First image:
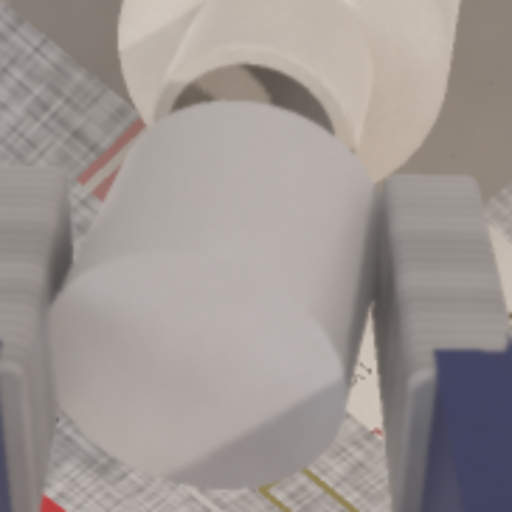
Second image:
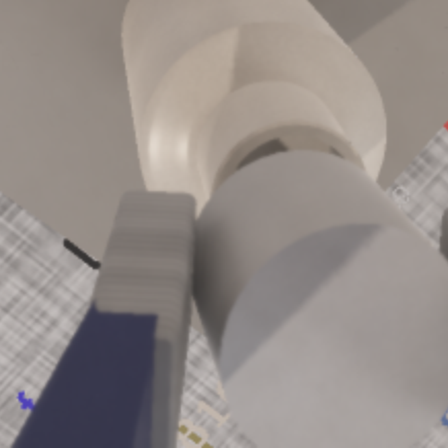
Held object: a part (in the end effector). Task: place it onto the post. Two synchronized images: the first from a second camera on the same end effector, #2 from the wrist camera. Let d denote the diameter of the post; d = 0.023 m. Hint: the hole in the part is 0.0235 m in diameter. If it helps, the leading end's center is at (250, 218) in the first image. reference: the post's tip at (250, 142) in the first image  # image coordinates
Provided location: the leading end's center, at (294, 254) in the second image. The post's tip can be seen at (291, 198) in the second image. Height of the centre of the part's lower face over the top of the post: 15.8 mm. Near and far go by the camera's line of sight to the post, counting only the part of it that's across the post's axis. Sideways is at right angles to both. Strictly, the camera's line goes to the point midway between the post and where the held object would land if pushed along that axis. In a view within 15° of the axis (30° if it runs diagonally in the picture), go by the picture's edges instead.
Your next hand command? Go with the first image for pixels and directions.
Tilt the part's back end 4.3 deg towards the camera, pivoting on its leading end. Shift the part 2.6 mm left and 1.1 mm away from the camera. Then push it straight on.
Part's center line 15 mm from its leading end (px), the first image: (216, 311)
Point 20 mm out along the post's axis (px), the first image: (215, 240)
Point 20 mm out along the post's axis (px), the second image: (323, 266)
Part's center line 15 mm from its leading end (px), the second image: (325, 308)
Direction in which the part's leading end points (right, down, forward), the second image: [-0.21, -0.13, 0.97]
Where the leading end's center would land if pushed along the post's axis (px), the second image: (271, 201)
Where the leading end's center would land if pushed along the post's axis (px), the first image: (275, 142)
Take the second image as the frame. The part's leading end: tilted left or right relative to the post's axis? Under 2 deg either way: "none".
Left
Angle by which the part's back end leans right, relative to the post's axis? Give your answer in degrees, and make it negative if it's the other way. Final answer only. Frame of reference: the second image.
3.5
